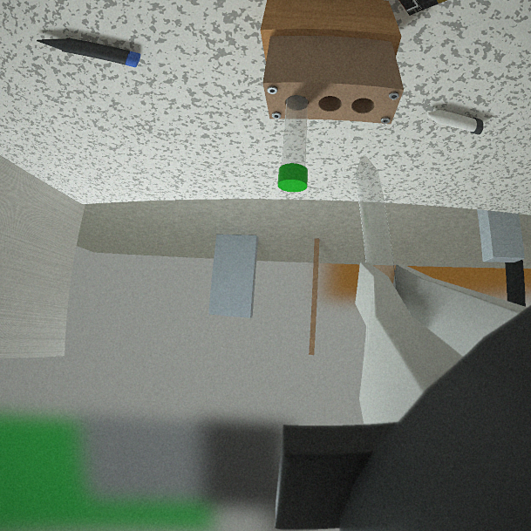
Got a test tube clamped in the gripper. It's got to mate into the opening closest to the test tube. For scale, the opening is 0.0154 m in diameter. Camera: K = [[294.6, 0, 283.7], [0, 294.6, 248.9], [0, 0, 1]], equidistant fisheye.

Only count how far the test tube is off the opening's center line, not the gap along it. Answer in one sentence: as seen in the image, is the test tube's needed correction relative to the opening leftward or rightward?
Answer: Its needed correction is rightward.

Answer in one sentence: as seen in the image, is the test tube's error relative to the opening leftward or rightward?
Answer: Its error is leftward.

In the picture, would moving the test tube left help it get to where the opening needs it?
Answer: No

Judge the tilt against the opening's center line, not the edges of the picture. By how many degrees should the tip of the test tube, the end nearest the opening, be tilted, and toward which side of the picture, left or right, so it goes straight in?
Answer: 6° to the right

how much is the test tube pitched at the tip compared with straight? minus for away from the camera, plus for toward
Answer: -7°
